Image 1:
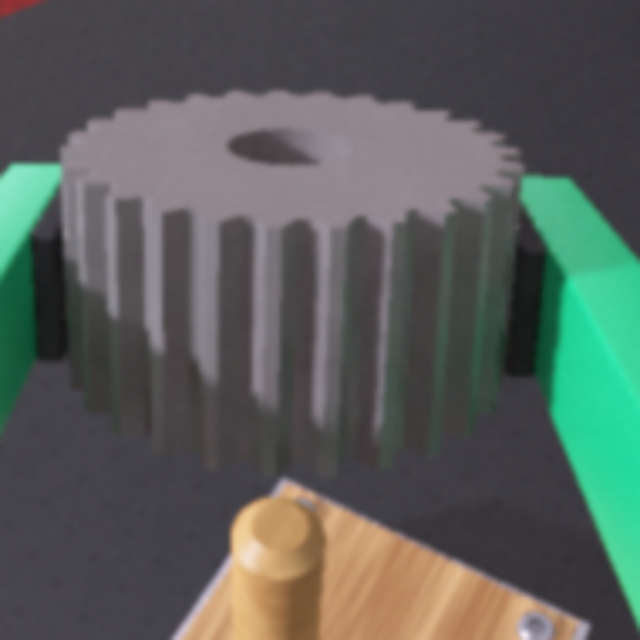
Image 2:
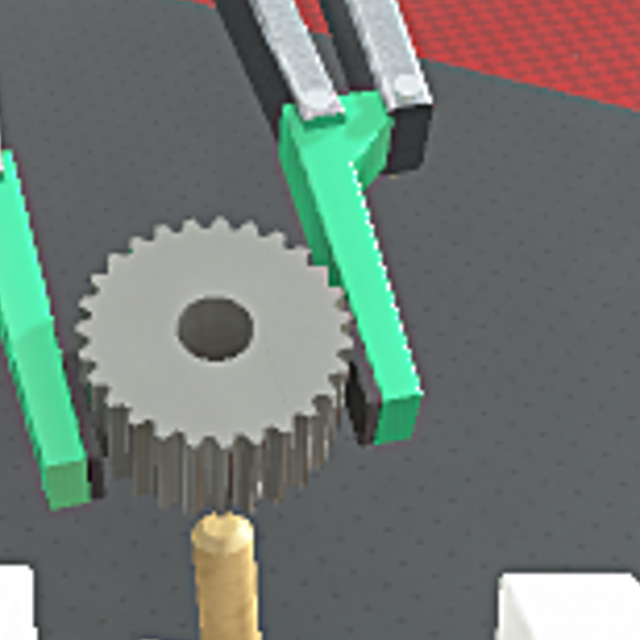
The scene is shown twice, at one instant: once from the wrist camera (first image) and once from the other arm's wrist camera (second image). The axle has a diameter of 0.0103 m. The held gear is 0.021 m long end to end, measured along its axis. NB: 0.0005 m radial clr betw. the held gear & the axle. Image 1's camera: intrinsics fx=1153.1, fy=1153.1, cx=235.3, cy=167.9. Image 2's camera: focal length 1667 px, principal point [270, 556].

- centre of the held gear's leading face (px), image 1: [284, 357]
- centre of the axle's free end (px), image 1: [279, 525]
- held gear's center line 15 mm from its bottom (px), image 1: [288, 207]
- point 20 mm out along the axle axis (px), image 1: [282, 402]
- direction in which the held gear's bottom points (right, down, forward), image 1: [-0.01, 0.95, 0.31]
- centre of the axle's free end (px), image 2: [221, 524]
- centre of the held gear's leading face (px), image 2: [212, 404]
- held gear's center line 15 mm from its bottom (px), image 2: [214, 351]
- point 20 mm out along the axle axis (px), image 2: [214, 432]
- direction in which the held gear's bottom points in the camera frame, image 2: [-0.05, 0.46, 0.89]
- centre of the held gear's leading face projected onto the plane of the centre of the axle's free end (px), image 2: [221, 526]
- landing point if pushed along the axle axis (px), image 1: [280, 522]

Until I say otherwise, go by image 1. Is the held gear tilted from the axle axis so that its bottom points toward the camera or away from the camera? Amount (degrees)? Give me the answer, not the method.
20° toward

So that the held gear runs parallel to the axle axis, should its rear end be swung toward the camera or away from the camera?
toward
